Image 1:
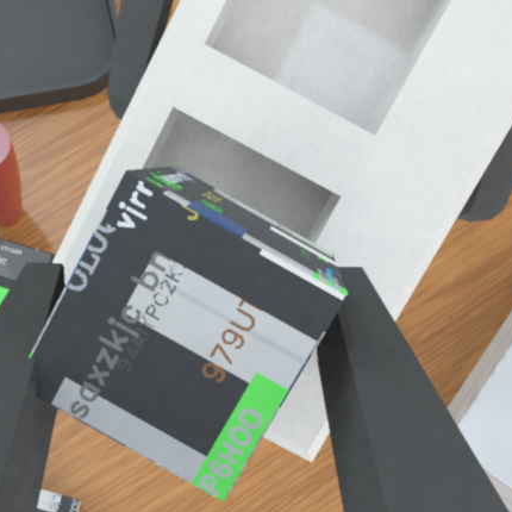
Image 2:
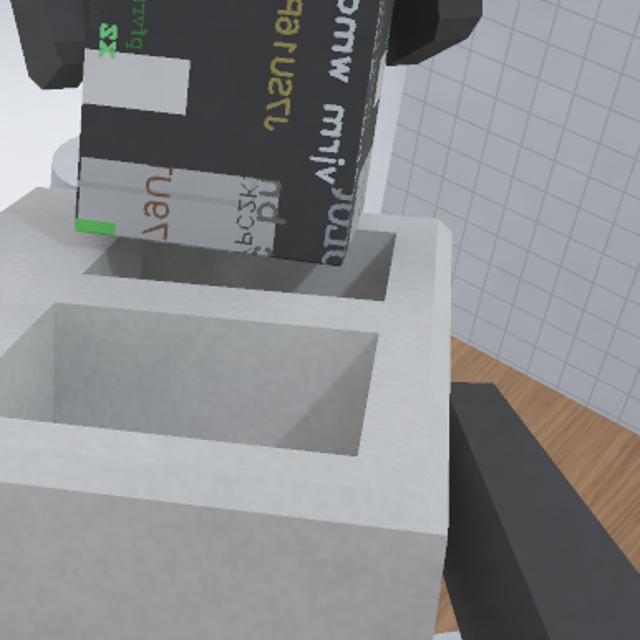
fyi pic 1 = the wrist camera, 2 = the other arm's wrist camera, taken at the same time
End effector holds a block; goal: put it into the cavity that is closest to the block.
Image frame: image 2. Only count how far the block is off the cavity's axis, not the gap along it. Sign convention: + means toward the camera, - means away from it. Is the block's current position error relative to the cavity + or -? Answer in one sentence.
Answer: The error is -.
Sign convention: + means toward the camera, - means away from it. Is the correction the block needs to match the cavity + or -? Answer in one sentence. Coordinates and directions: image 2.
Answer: The correction is +.
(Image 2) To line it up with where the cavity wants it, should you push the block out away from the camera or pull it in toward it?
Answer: Pull in
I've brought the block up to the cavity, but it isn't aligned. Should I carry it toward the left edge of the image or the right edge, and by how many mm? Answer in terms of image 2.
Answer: The right edge, 2.7 mm
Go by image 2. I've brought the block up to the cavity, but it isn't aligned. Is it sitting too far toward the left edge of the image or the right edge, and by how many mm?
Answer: The left edge, 2.7 mm
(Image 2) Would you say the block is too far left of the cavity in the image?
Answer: Yes
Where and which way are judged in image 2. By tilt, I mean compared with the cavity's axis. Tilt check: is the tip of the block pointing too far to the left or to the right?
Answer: left
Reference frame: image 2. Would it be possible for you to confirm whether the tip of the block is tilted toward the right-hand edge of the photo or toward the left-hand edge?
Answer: It is tilted toward the left-hand edge.
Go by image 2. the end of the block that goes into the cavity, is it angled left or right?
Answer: left
